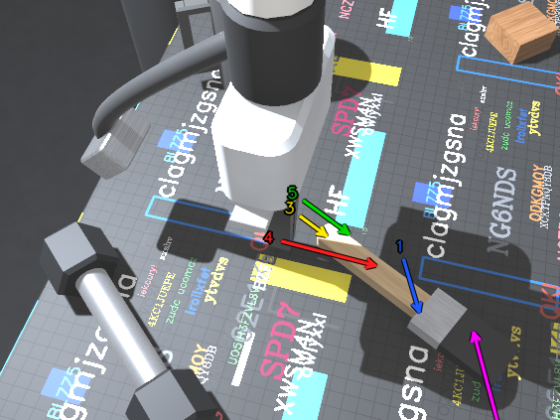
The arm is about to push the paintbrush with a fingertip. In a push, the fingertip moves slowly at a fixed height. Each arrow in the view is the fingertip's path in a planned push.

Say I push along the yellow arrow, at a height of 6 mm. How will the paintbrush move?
It slides along with almost no turn.
